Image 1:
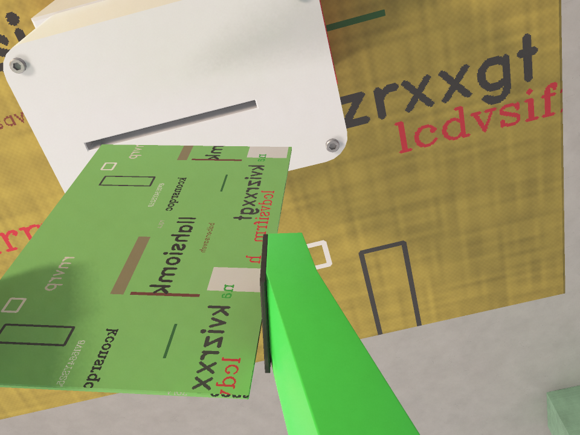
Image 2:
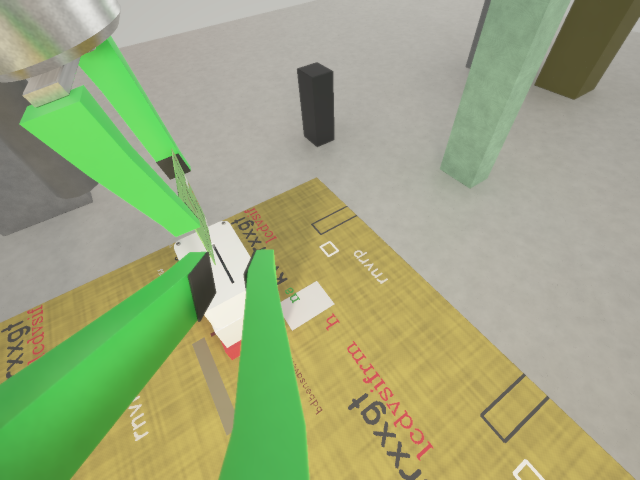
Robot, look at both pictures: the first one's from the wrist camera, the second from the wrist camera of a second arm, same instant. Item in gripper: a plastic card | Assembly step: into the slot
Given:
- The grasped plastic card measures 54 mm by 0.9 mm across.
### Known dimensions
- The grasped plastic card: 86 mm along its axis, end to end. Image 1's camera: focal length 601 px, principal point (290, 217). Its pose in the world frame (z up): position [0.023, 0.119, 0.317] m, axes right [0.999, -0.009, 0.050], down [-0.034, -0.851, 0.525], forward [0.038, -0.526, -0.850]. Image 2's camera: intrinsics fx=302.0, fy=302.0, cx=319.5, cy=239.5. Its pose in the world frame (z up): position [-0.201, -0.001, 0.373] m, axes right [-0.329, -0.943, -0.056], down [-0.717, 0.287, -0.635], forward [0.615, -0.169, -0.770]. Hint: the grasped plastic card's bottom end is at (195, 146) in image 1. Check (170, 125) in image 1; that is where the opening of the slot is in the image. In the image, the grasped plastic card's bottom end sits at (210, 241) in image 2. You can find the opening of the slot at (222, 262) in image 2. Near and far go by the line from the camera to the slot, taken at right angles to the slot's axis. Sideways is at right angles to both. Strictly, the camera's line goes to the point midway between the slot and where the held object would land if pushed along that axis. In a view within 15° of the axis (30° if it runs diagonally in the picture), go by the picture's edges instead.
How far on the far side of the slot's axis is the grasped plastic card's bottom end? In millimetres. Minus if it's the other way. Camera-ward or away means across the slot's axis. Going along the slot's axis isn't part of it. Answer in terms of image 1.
-5.9
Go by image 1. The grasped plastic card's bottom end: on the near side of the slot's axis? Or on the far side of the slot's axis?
Near side
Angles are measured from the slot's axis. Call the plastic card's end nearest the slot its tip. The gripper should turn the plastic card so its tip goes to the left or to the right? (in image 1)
So the tip goes to the left.
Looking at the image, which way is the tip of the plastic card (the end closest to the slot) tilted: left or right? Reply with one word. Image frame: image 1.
right
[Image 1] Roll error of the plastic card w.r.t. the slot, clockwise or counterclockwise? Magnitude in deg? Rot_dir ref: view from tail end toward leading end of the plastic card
12 deg clockwise
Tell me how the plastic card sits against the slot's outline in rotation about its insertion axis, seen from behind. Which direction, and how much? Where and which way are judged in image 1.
Clockwise, 12 degrees
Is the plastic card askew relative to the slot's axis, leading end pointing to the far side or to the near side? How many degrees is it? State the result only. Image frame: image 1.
4 deg to the near side
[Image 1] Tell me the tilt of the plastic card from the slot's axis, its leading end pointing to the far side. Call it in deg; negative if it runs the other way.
-4
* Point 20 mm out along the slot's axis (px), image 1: (162, 153)
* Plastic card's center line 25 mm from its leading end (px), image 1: (174, 193)
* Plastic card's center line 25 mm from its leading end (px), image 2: (202, 225)
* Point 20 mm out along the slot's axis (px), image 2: (215, 249)
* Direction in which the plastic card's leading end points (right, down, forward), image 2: [-0.02, 0.54, 0.84]
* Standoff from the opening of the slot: 22.3 mm
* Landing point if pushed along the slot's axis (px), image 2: (218, 255)
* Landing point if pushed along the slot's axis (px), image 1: (201, 116)
